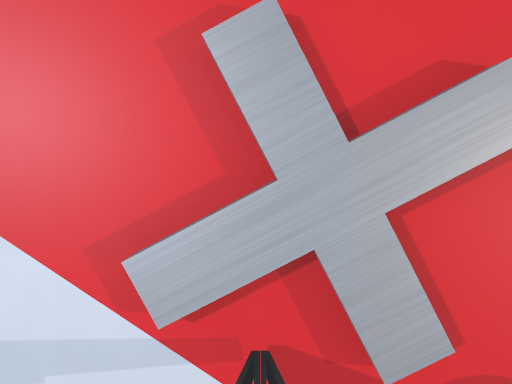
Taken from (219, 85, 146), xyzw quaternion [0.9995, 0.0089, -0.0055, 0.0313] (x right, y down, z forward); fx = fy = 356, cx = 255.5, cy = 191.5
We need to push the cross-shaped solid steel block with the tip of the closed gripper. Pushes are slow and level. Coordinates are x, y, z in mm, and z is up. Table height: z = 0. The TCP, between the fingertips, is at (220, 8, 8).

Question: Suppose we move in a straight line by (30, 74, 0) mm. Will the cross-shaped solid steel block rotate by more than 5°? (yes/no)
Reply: no

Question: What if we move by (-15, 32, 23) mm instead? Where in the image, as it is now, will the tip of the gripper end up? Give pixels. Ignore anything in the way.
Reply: (217, 303)

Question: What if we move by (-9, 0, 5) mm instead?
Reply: (237, 367)

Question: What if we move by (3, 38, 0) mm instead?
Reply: (268, 266)
